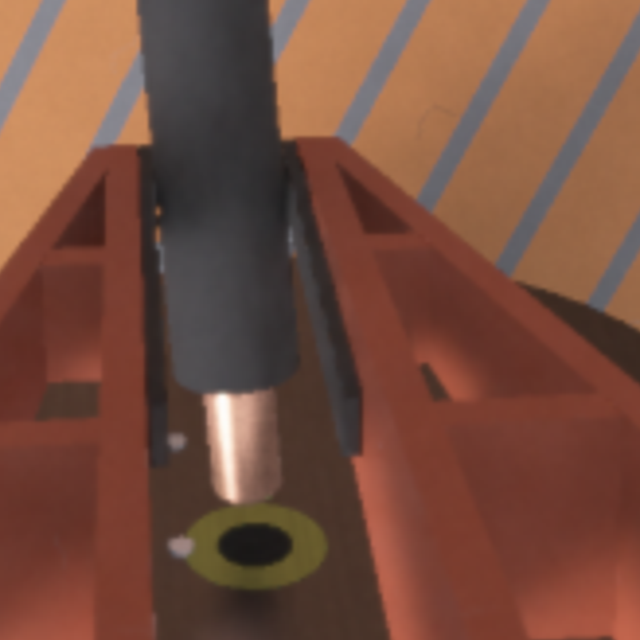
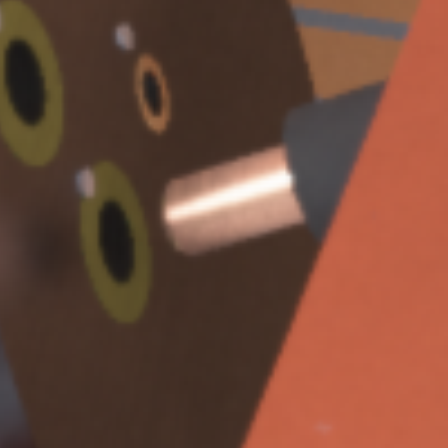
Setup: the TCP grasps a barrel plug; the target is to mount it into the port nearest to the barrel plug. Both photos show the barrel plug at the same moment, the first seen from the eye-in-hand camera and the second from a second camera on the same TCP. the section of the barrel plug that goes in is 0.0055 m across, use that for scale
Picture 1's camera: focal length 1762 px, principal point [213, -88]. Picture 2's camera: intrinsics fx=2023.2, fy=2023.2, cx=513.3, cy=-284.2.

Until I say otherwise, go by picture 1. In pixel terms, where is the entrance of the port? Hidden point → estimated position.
[254, 545]
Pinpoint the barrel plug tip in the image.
[248, 492]
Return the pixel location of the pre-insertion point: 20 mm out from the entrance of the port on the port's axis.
[250, 318]
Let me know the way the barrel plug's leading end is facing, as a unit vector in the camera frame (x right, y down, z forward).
[0.09, 0.98, 0.20]
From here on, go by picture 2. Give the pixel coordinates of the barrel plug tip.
[172, 220]
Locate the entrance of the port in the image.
[116, 241]
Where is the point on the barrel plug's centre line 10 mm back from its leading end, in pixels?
[299, 181]
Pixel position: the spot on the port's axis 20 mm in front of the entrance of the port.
[375, 183]
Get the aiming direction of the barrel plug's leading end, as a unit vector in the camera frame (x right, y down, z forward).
[-0.93, 0.32, 0.16]
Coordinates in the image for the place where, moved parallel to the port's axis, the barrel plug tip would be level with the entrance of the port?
[114, 234]
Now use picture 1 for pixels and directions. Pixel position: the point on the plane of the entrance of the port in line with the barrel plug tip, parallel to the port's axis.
[249, 542]
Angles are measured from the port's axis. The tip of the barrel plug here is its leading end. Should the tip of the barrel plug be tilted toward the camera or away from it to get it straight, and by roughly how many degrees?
Away from the camera, 2°
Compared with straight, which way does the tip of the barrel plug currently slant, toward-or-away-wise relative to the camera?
Toward the camera
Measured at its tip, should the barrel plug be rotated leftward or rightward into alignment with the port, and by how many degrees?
Leftward, 4°
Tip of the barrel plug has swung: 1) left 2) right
2
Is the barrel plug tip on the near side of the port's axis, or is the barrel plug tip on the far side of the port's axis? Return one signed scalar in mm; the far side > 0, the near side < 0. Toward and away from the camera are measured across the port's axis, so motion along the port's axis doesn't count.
0
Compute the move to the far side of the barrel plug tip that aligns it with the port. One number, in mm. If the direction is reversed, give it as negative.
0
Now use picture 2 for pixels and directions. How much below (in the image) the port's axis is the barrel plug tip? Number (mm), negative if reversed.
-1
